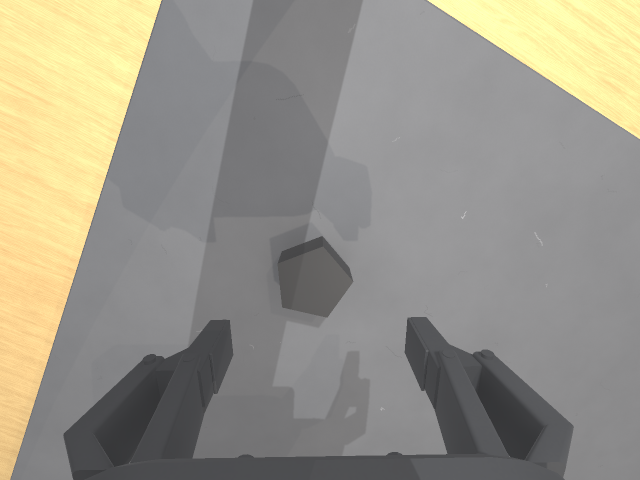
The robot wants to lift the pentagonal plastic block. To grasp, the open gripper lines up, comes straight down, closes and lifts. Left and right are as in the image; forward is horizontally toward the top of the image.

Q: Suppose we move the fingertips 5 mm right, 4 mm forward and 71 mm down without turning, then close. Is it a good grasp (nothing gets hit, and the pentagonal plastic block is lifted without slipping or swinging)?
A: Yes

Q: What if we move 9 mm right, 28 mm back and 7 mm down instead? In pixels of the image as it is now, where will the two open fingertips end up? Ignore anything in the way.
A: [255, 374] and [414, 371]

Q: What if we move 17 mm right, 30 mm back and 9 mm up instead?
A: [266, 400] and [440, 397]

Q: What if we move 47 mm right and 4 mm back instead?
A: [324, 343] and [496, 340]

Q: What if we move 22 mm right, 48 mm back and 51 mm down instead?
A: [287, 353] and [410, 352]
